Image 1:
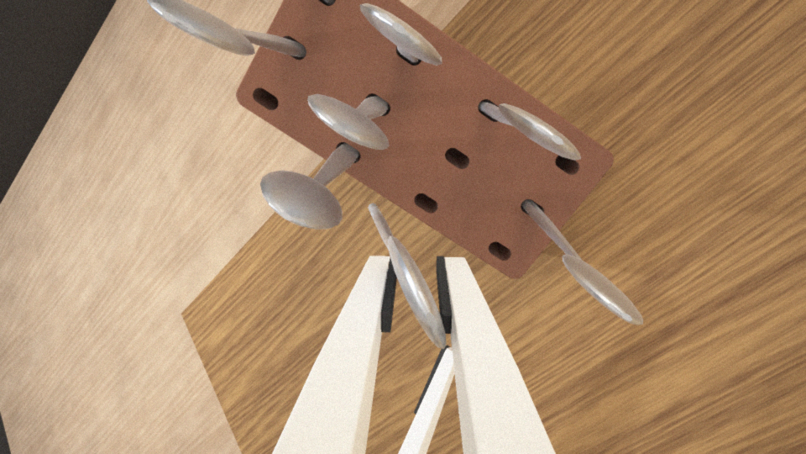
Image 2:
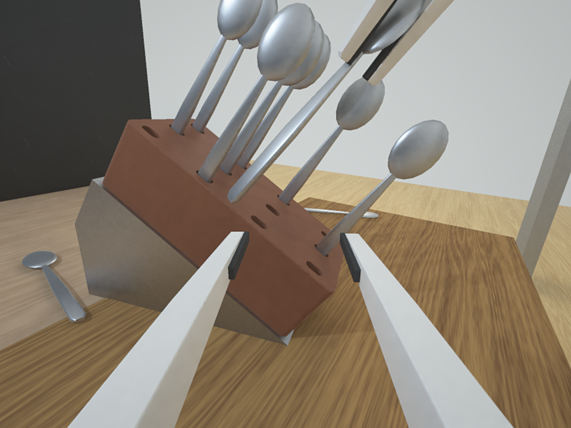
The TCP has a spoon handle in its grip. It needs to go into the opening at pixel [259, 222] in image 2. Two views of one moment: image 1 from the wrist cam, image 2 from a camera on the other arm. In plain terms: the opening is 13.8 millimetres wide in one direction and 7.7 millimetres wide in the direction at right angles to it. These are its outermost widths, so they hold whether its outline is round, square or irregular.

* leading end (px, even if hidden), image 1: [374, 211]

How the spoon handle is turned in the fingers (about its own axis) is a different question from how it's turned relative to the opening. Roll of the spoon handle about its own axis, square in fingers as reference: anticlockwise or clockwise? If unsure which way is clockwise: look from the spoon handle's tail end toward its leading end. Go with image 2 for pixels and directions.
anticlockwise

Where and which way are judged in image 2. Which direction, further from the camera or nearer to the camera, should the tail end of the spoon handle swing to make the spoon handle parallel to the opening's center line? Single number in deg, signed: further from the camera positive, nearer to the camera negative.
-10.9

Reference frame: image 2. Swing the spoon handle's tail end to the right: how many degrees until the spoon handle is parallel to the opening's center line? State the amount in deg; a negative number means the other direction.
-5.7
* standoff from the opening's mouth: 8 mm

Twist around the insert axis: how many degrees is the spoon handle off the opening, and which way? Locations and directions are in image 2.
33.2°, clockwise
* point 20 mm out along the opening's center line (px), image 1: [426, 213]
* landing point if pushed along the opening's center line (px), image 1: [376, 207]
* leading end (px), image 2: [230, 200]
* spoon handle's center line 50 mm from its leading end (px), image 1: [383, 229]
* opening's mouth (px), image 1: [426, 203]

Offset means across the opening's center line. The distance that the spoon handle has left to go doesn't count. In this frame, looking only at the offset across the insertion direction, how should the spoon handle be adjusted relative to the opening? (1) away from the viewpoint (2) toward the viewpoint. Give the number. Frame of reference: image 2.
1
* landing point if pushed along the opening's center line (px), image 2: [223, 209]
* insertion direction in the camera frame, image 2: [-0.57, 0.71, 0.42]
